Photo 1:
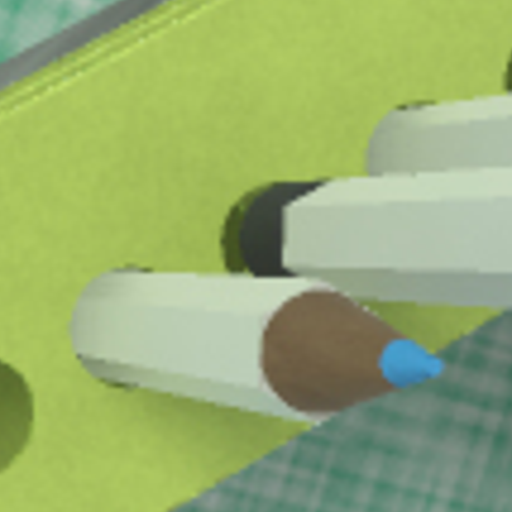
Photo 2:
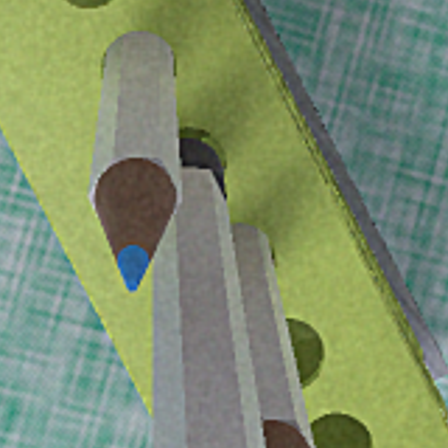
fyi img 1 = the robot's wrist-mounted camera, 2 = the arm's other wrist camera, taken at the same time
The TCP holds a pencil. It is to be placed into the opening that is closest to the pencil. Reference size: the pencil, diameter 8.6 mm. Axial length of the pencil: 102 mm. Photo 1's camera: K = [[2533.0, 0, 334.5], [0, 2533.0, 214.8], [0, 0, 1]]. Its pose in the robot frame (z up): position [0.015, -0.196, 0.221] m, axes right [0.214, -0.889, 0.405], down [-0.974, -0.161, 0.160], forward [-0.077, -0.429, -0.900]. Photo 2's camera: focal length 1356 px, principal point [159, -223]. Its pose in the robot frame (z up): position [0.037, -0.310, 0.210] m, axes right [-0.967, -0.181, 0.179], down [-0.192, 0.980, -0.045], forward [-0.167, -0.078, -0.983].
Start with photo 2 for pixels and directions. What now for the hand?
It's lined up and straight, so push it straight in.
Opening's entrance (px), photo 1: [278, 242]
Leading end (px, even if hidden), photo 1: [289, 238]
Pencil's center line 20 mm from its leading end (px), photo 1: [377, 238]
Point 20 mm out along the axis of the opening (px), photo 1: [364, 242]
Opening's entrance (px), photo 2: [188, 164]
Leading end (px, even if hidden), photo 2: [187, 170]
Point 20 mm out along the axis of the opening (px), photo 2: [194, 224]
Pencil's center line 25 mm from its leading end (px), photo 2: [193, 250]
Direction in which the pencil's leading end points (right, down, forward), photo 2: [-0.01, -0.04, 1.00]
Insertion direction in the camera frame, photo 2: [-0.01, -0.04, 1.00]
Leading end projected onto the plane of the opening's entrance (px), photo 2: [186, 163]
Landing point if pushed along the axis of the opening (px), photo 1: [279, 238]
